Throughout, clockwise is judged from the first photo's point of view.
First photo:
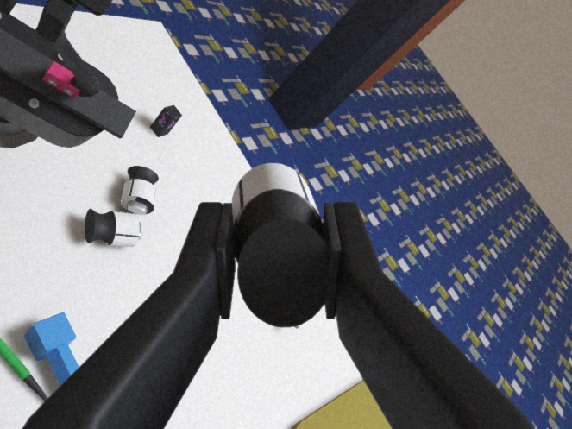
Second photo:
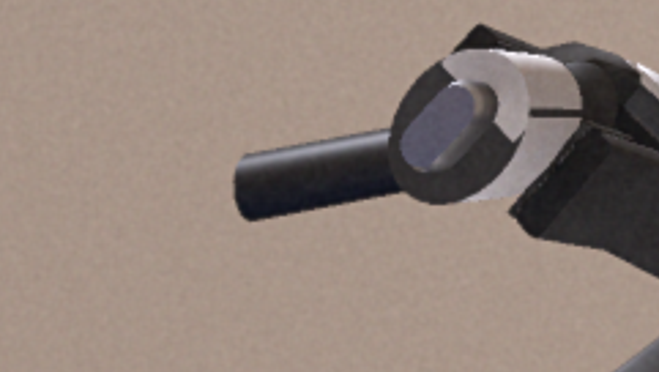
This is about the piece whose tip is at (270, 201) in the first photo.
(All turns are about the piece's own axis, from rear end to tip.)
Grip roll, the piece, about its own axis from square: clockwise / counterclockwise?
counterclockwise
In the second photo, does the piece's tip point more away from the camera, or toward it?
toward
